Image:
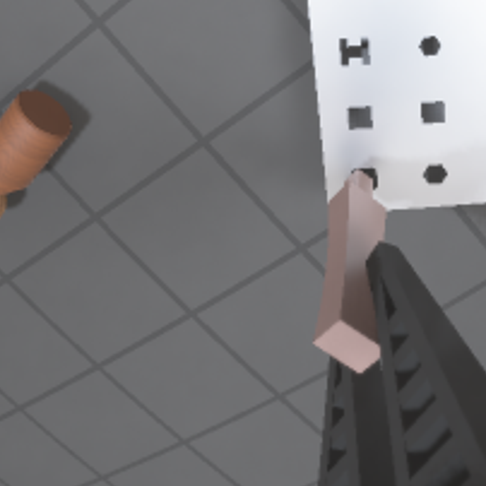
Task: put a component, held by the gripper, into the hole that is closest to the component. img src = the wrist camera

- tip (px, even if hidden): (358, 180)
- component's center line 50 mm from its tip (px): (352, 302)
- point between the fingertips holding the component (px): (365, 277)
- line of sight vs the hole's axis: 29°
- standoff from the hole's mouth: 0.02 cm
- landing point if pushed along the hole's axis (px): (358, 179)

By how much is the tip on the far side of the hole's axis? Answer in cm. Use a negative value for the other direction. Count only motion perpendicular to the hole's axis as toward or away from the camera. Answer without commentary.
0.01

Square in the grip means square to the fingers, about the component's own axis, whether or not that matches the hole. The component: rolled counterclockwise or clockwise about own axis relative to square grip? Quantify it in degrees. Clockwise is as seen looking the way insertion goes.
Can't tell exactly from this view: somewhere between 34° clockwise and 6° clockwise. A closer look or another angle would help.

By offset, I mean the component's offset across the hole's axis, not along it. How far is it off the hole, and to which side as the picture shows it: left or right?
1.4 mm to the left

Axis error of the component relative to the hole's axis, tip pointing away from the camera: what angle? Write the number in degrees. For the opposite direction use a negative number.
0

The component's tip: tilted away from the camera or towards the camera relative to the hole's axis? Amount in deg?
0°
